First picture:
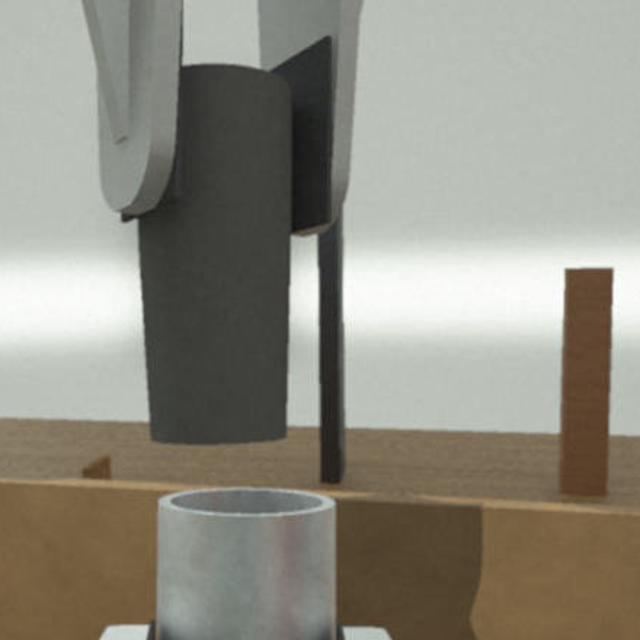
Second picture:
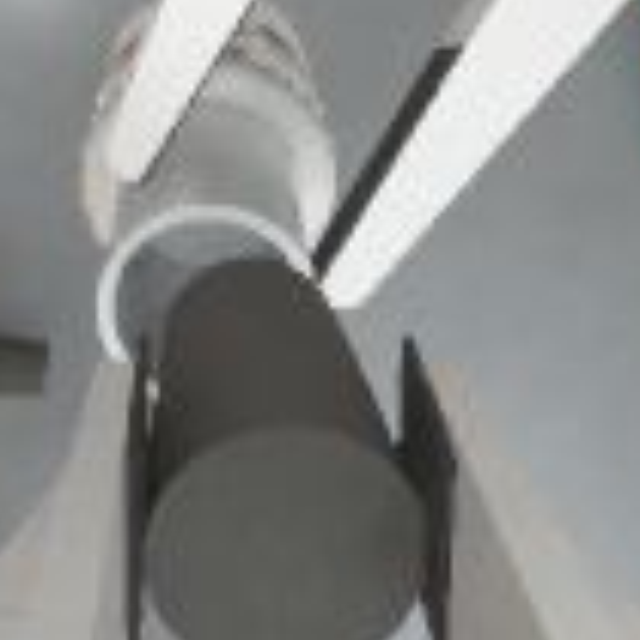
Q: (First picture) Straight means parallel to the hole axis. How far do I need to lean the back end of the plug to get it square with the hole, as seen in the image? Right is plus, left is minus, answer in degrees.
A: 2°
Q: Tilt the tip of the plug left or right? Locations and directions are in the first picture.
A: Left
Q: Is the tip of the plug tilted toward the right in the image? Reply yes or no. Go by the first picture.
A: yes
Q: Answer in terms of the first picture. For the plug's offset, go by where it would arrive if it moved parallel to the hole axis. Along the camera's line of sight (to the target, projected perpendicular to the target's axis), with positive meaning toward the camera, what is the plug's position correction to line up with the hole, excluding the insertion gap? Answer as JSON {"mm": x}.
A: {"mm": -2.1}
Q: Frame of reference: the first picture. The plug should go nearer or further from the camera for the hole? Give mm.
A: Further, 2.1 mm.
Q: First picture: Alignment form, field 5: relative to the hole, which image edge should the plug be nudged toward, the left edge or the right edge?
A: Right edge
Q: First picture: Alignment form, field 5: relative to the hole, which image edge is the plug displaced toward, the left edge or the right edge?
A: Left edge
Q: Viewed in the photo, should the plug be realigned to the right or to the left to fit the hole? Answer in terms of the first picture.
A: Right
